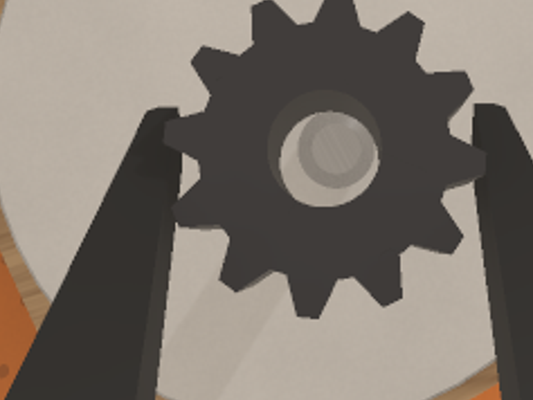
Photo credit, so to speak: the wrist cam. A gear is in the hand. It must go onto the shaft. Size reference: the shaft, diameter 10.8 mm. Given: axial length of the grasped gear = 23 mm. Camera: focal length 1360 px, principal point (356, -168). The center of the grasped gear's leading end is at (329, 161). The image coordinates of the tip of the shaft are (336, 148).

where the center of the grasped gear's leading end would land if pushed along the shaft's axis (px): (329, 159)
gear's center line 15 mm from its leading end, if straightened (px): (329, 162)
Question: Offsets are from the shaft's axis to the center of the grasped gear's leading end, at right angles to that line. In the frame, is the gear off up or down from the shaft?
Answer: down
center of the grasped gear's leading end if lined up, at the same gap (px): (337, 148)
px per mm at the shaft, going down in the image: 7.4
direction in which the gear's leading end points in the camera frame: [0.00, 0.29, 0.96]
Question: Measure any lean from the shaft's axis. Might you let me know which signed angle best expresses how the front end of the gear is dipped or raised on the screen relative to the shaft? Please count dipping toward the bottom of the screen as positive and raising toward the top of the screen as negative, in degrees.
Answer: +3.7°
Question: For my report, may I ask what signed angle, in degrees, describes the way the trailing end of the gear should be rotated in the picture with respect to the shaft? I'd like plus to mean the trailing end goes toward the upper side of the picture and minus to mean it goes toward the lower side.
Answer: -3.7°
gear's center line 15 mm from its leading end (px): (326, 153)
